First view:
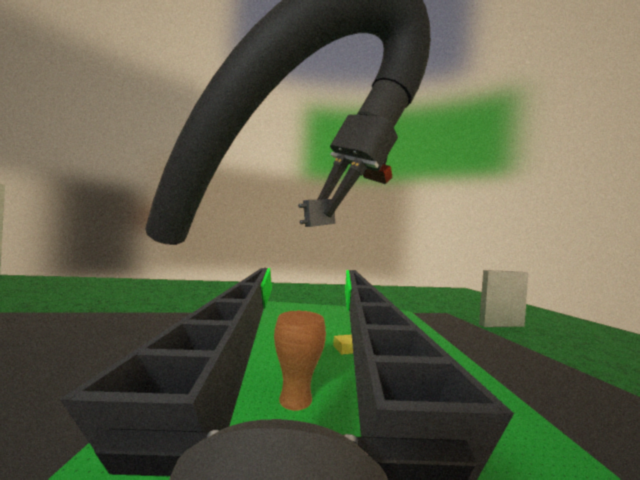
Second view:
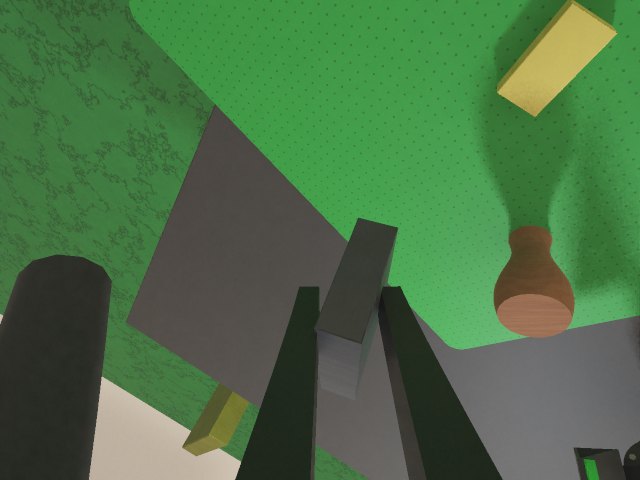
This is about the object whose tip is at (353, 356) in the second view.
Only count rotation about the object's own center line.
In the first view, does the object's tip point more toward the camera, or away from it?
Toward
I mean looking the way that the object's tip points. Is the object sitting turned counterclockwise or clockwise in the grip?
Clockwise
